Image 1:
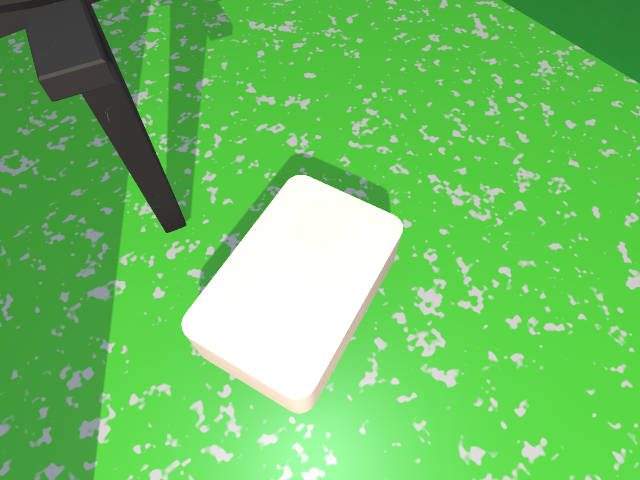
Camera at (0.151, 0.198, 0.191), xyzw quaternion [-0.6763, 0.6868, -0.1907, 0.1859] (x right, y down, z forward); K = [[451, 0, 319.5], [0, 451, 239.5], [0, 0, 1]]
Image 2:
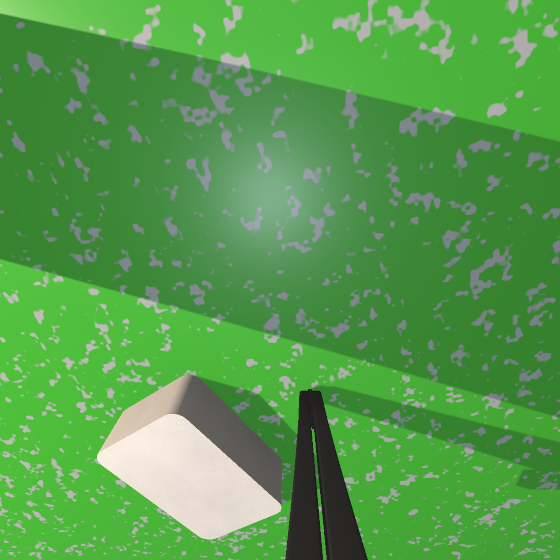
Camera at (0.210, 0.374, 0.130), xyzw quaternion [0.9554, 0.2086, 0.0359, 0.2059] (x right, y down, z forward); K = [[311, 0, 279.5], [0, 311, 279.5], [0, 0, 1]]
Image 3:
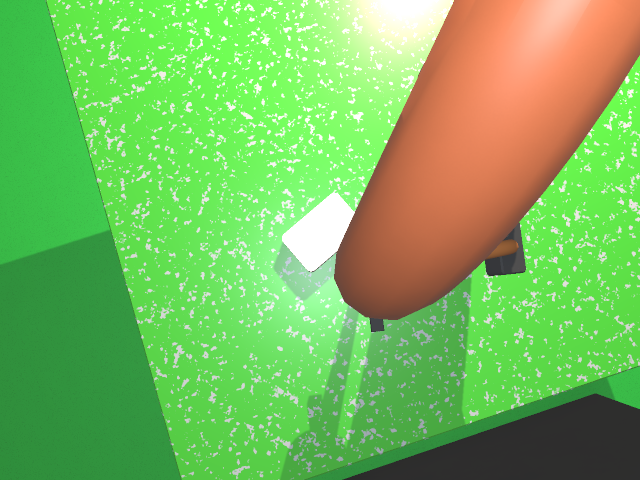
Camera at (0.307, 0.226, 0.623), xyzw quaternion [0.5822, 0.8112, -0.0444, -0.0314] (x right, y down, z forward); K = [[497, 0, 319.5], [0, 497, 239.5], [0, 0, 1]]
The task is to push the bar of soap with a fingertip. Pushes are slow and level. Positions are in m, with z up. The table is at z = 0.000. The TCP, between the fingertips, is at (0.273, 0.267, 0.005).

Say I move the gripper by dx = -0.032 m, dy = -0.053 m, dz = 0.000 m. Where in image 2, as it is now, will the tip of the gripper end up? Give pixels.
(218, 441)

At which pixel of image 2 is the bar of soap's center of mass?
(199, 461)

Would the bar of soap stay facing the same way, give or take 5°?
Yes

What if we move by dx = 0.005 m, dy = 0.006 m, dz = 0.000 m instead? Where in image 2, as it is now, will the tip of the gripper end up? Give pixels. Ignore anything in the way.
(322, 391)
